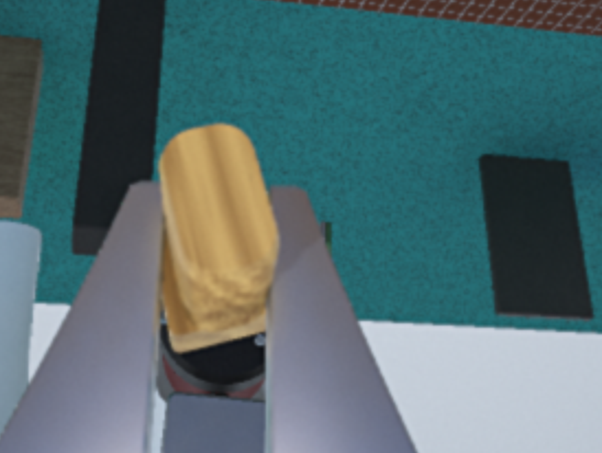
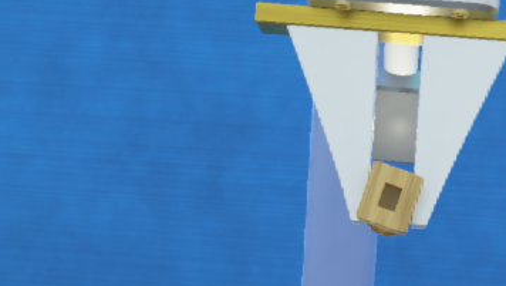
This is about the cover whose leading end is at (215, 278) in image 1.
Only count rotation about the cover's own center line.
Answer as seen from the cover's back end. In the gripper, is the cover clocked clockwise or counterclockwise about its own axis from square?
Counterclockwise
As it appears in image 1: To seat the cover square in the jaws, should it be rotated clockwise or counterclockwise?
Clockwise
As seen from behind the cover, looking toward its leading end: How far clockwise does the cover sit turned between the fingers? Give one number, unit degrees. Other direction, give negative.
-15.4
